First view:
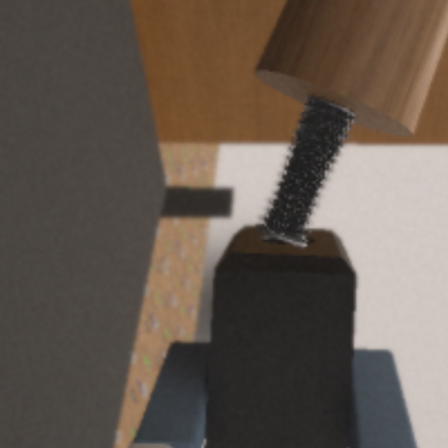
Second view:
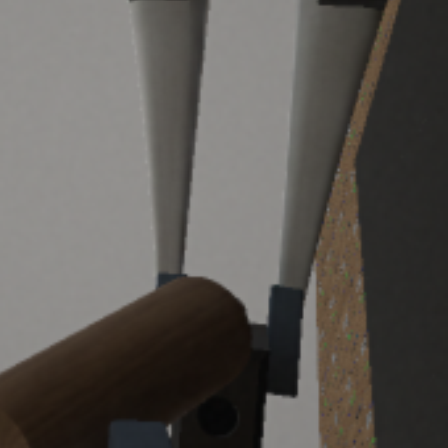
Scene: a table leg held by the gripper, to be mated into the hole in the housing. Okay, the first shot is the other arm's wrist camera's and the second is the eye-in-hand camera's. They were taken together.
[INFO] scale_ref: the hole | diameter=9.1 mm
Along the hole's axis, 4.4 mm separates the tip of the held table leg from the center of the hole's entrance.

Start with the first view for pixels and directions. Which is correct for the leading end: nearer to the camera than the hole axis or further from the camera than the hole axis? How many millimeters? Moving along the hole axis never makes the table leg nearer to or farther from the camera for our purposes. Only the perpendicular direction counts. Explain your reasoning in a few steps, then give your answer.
The first view: leading end at (279, 237), hole at (287, 239)
The second view: leading end at (230, 311), hole at (218, 417)
Let g be the gap along the axis, d the offset away from the first view's camera, and s the offset to the right in the first view
s ≈ -1.1 mm
In the first view it looks 0.2 mm out along the axis: 0.99 g + 0.16 d = 0.2
In the second view it looks -23.8 mm out along the axis: 0.31 g + 0.95 d + 0.03 s = -23.8
Solving: g = 4.5 mm, d = -26.5 mm
Final answer: Nearer, 26.5 mm
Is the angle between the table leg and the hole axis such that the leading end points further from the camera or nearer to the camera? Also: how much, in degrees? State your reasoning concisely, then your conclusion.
If it were straight, the table leg would be seen about 81° from end-on
It's seen about 86° from end-on
Its tail end leans 86 - 81 = 5° further from the camera, so its leading end points nearer to the camera
Final answer: Nearer, 5 degrees
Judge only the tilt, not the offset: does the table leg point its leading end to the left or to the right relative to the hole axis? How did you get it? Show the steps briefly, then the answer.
Leading end at (279, 237)
30 mm back along its center line: (358, 39)
If it were straight, that would be at (290, 20)
The difference has a component of 69.5 px to the right
At about 7.1 px/mm, that's 69.5 / 7.1 = 9.8 mm
Its tail end leans asin(9.8 / 30) = 19° that way, so its leading end points to the left
Final answer: Left
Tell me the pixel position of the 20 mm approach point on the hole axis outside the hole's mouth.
(292, 126)
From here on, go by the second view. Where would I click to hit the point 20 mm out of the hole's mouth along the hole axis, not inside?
(214, 446)
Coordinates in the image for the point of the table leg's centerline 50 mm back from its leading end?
(133, 371)
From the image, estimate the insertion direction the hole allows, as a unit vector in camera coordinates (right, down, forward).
[0.23, 0.02, 0.97]
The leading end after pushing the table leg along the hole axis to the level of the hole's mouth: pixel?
(231, 307)
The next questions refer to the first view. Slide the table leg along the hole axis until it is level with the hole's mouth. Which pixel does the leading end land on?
(278, 269)
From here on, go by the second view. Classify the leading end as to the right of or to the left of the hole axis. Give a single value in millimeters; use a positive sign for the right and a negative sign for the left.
3.2
